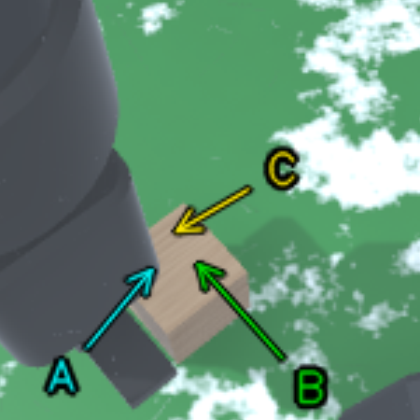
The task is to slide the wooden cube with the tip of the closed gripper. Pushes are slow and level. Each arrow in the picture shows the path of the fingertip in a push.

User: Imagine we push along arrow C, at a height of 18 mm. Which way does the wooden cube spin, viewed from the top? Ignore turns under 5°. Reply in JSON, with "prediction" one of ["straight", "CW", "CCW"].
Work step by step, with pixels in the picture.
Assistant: The push goes from (248, 189) to (177, 231).
In the picture, it goes mostly left.
The center of mass is at (181, 285).
The push's line passes above the center of mass.
Pushing left, above the center of mass, turns it counterclockwise.
Answer: {"prediction": "CCW"}
